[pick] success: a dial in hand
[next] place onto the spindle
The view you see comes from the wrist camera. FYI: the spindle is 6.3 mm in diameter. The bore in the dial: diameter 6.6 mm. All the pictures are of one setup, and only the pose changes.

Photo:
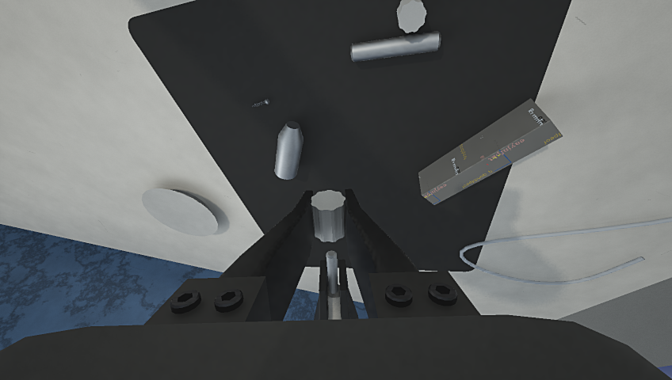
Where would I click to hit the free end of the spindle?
[331, 253]
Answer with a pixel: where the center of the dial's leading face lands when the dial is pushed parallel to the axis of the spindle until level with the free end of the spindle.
[331, 253]

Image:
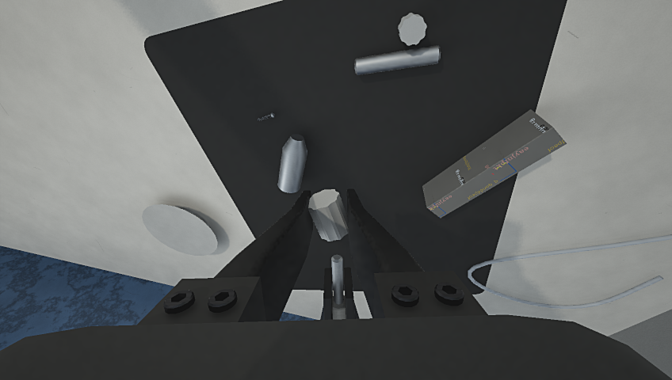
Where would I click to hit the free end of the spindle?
[336, 257]
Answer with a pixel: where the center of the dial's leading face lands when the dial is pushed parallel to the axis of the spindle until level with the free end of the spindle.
[336, 252]

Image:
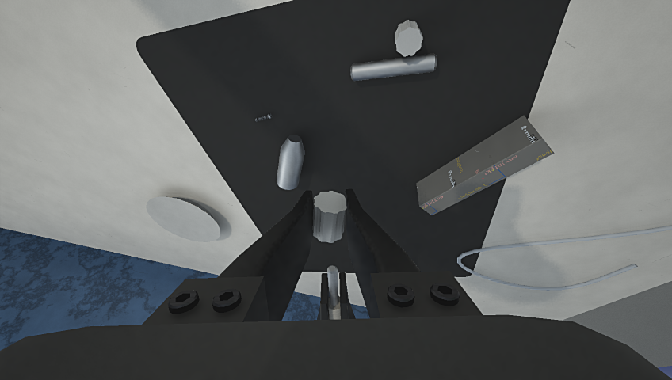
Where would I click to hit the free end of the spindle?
[332, 268]
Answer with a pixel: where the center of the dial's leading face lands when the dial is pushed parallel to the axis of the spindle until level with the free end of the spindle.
[330, 267]

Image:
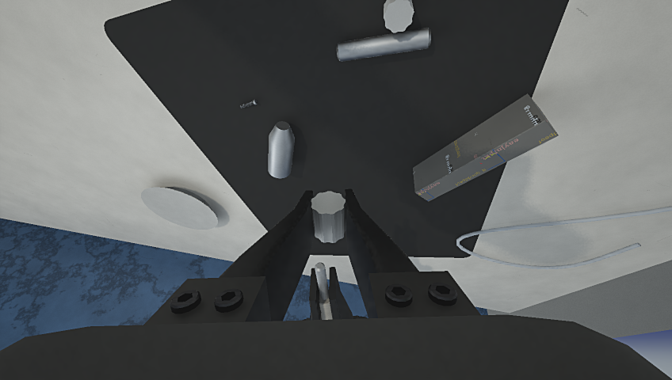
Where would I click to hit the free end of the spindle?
[319, 265]
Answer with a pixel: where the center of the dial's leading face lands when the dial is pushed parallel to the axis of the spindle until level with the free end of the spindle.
[333, 258]

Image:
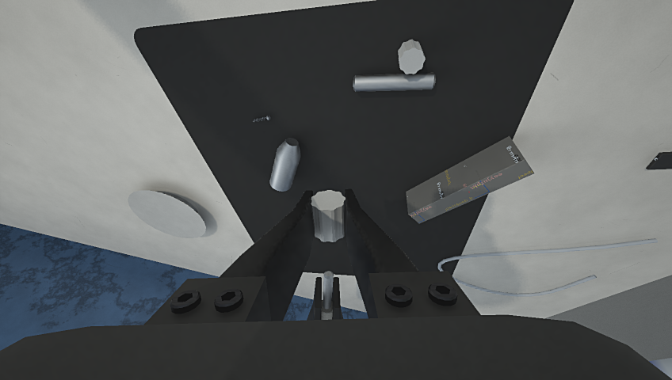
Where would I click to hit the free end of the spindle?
[328, 273]
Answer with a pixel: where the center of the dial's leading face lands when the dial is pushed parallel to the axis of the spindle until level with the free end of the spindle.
[327, 276]

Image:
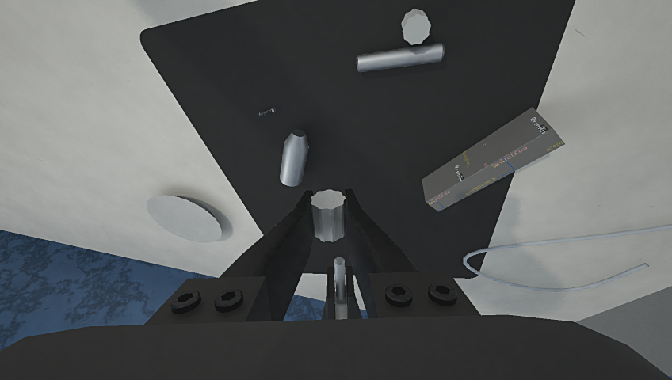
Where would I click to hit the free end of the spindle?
[339, 259]
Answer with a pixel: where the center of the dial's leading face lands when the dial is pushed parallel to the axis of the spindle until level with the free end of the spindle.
[331, 259]

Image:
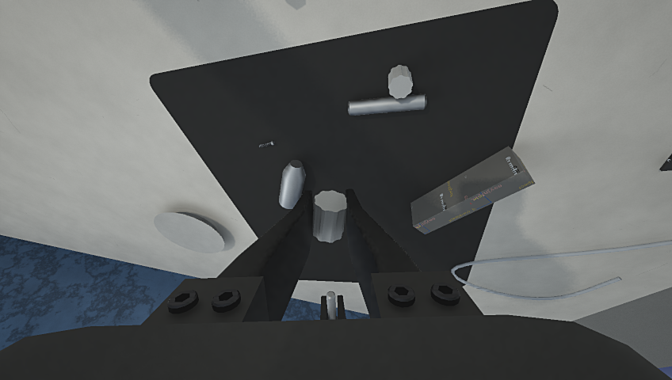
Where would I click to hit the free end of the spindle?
[330, 294]
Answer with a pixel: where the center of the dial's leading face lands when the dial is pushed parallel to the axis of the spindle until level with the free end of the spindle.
[331, 295]

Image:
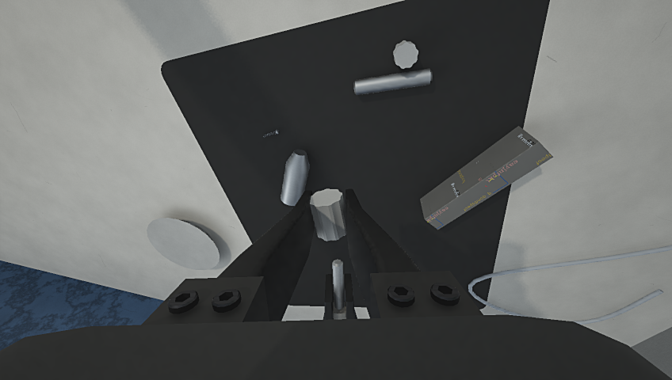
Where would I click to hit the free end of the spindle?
[337, 261]
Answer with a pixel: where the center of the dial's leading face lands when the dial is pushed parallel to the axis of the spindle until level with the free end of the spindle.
[334, 264]
